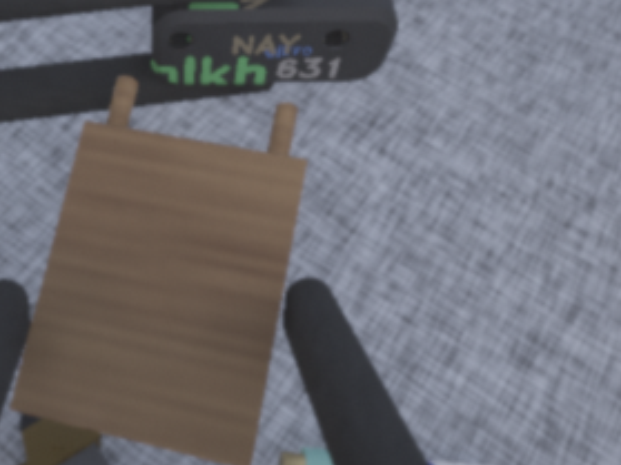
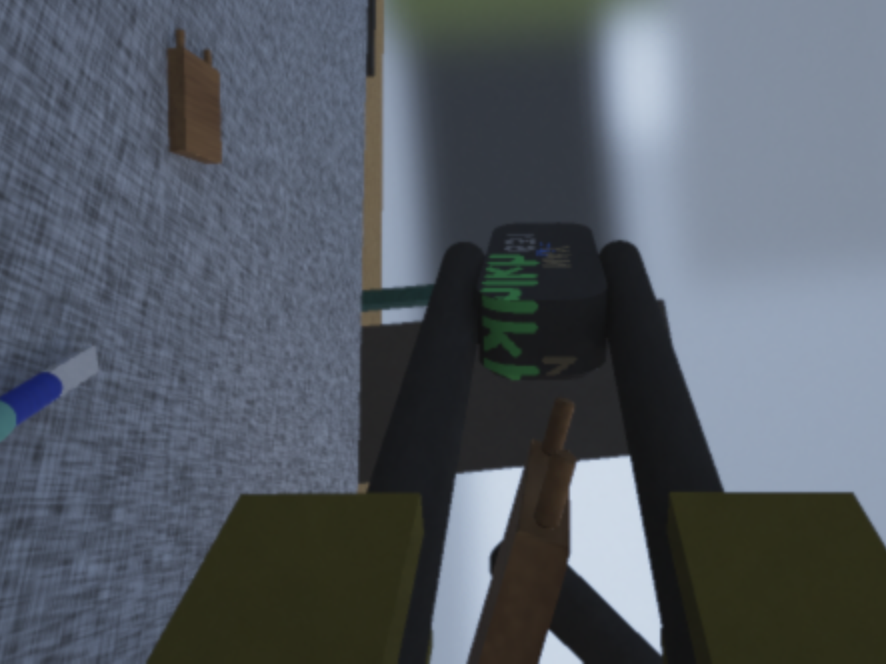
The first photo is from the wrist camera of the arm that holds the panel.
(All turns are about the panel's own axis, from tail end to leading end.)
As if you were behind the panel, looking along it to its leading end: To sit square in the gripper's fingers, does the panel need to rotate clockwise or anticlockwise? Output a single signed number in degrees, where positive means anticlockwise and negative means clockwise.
-6
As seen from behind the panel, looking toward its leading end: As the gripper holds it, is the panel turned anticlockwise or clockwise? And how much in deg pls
Anticlockwise, 6°
